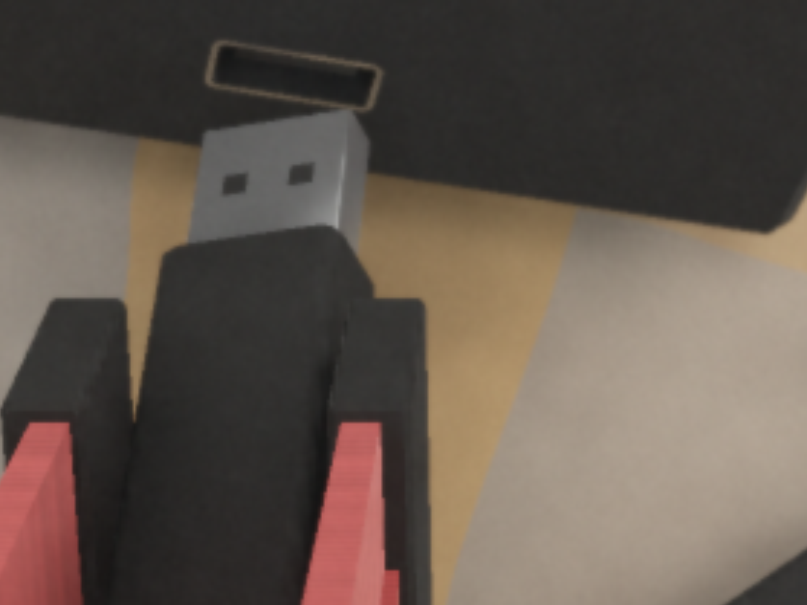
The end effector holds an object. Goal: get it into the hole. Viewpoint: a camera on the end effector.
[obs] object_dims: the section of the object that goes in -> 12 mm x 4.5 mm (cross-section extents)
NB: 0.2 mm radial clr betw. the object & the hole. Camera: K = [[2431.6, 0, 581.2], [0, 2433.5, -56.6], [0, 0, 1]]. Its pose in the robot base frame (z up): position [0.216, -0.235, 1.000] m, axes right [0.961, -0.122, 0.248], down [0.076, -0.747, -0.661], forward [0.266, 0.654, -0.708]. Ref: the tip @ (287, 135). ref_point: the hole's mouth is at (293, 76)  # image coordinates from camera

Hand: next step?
Turn the object 30° clockwise, as seen from its rear end. Then slide it straight in.
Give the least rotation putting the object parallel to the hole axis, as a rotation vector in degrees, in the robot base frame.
[-2, 0, 1]
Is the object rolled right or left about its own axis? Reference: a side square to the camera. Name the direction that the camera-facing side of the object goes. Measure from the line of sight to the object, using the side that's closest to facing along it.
Left
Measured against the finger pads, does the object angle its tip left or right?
Right
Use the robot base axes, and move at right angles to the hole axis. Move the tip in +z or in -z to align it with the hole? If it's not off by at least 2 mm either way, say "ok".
ok
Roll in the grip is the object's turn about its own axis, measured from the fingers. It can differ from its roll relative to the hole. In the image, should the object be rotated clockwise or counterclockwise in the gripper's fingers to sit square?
clockwise
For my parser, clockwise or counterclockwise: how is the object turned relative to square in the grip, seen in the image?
counterclockwise
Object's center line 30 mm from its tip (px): (240, 487)
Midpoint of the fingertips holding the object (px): (245, 468)
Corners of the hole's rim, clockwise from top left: (219, 43), (377, 69), (366, 107), (210, 82)
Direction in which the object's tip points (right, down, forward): [0.03, -0.75, 0.66]
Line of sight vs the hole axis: 50°
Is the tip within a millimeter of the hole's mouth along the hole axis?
No
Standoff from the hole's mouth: 5.9 mm
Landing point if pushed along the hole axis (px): (293, 76)
